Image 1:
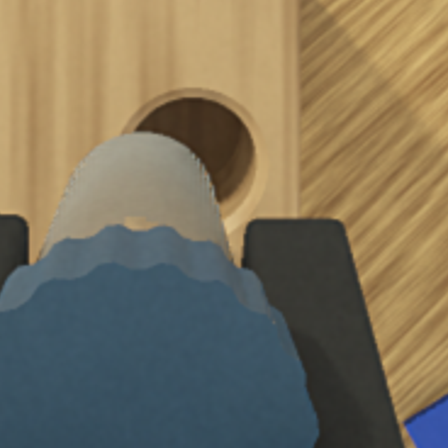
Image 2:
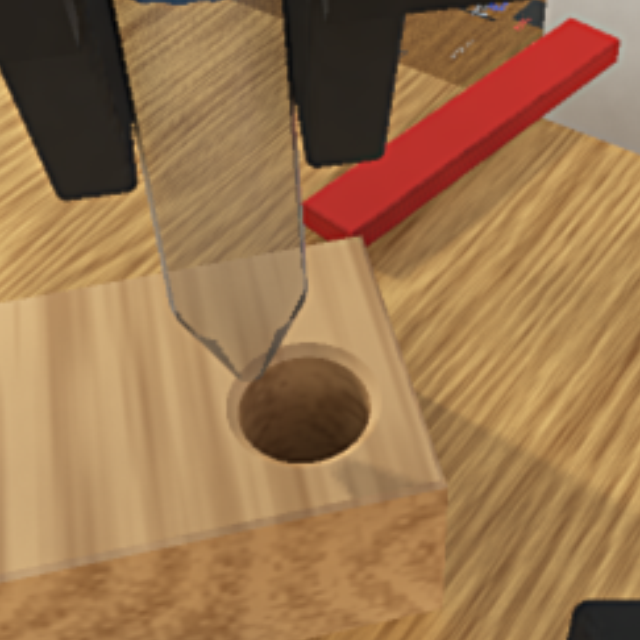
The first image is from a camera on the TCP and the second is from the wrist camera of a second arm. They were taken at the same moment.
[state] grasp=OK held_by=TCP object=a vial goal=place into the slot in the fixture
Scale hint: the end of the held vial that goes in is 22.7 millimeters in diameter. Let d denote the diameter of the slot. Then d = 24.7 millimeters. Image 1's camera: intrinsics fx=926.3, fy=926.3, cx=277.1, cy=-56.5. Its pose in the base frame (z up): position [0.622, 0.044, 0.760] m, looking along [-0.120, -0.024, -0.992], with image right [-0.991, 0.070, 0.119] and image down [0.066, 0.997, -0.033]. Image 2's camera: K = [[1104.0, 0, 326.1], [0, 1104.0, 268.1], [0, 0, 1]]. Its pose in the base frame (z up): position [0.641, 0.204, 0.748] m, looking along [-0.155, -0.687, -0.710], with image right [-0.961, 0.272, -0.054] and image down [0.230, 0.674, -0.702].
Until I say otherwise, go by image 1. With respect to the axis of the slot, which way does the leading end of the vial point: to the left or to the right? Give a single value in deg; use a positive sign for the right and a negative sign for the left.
-1

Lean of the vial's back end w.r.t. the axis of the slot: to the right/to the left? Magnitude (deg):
1° right

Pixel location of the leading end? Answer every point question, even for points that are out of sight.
[141, 178]

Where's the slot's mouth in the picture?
[191, 165]

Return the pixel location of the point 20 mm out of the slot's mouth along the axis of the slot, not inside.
[194, 190]

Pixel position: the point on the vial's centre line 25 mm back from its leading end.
[138, 217]

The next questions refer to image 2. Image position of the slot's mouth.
[303, 401]

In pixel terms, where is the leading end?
[249, 369]

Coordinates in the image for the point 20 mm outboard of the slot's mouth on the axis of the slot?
[295, 329]

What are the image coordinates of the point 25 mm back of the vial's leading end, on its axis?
[235, 268]

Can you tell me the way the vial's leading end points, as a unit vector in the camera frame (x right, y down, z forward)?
[0.04, 0.70, 0.71]

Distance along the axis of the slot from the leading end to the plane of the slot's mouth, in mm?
12 mm

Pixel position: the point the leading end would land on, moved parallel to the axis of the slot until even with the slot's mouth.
[255, 409]

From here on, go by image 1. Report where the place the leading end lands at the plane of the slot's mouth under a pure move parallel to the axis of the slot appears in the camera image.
[142, 164]

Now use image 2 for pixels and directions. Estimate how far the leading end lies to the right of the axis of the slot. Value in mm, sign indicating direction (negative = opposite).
-9

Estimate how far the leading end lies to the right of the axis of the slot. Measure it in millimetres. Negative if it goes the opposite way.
-9
